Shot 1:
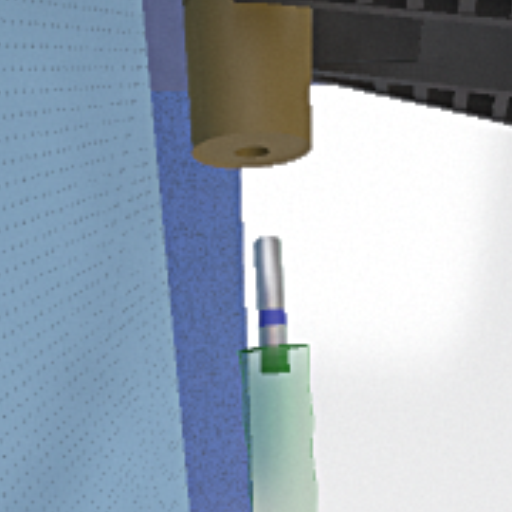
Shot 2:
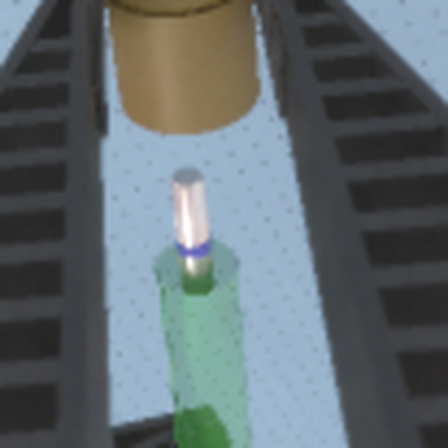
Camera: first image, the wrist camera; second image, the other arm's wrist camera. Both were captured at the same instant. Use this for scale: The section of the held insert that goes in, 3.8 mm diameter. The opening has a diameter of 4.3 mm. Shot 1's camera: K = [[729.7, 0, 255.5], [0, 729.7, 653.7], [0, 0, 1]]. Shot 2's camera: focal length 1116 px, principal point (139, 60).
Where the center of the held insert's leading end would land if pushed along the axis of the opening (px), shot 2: (178, 103)

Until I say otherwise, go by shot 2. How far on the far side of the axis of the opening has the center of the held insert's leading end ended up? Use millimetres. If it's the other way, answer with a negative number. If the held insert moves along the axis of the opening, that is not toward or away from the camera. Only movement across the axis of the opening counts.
-1.7

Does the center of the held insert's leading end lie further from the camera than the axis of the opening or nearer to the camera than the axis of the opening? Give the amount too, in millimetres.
Nearer, 1.7 mm
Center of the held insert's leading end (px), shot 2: (186, 176)
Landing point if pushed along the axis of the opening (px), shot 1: (263, 147)
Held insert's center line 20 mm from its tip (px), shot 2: (201, 313)
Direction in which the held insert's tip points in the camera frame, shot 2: [-0.10, -0.85, -0.51]
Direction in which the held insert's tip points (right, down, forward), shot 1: [-0.08, -0.94, -0.32]
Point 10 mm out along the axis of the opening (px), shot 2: (198, 168)
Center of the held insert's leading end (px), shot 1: (266, 238)
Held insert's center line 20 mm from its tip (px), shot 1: (277, 408)
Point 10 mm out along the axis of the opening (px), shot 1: (255, 245)
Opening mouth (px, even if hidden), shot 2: (189, 92)

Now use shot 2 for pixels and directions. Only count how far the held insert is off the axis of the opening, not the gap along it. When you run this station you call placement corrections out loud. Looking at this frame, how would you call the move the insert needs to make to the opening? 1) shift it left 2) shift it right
2

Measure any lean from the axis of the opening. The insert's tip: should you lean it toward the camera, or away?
toward
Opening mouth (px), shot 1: (252, 152)
